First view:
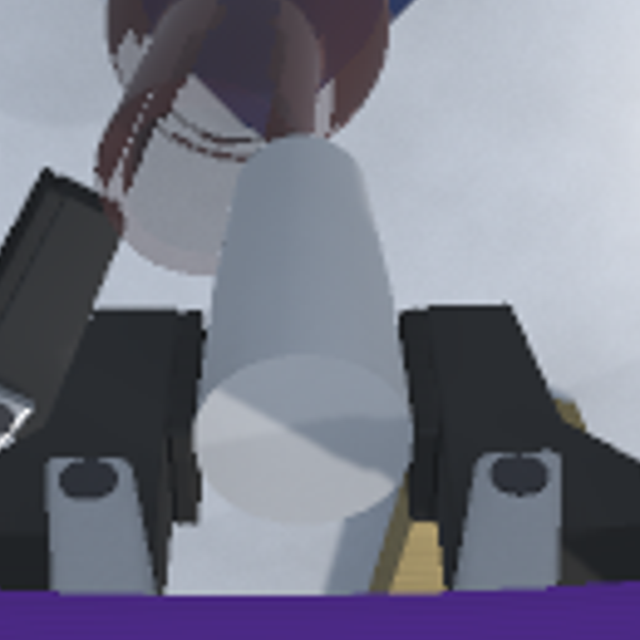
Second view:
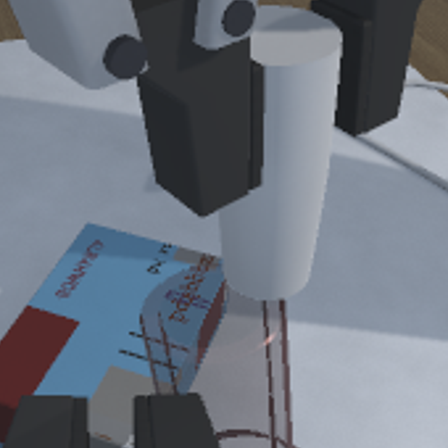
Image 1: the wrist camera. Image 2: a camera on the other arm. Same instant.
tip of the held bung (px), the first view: (301, 194)
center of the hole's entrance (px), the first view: (200, 181)
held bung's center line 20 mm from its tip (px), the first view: (302, 290)
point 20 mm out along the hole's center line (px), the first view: (177, 255)
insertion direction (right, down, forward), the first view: [0.05, -0.28, 0.96]
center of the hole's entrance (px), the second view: (212, 309)
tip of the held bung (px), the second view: (266, 269)
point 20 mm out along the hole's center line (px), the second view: (198, 212)
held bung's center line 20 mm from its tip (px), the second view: (270, 175)
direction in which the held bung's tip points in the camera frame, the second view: [0.09, 0.76, 0.64]
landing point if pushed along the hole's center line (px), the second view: (267, 278)
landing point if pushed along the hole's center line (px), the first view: (301, 188)
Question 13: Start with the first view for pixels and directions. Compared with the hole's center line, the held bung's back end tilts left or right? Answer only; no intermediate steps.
right
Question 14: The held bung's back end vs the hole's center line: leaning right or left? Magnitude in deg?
right, 4°
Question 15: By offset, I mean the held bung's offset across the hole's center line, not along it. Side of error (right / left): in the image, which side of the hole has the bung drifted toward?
Right
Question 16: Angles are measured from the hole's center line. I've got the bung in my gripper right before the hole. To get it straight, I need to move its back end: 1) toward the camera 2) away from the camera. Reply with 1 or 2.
1
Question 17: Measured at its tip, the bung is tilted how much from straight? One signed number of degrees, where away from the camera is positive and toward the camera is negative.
-5°
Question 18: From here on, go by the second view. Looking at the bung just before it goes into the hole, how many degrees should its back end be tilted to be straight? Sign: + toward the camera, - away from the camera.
-3°
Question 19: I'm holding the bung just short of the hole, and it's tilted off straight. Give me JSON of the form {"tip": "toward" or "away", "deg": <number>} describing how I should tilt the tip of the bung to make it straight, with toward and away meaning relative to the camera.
{"tip": "toward", "deg": 3}
